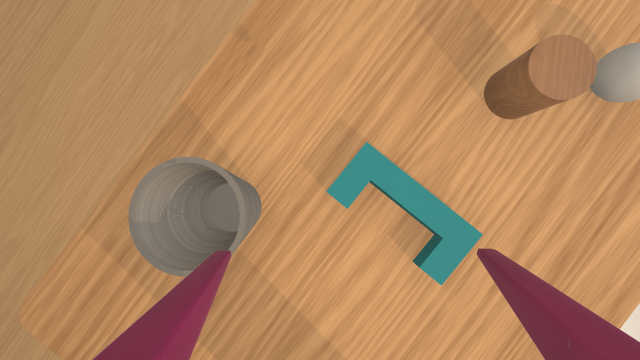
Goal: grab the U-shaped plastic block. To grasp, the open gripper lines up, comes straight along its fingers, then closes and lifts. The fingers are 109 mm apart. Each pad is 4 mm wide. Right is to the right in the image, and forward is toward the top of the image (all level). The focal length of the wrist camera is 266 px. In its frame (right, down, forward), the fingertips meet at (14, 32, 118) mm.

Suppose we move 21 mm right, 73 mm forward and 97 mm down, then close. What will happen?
The fingers miss it, and close on air.
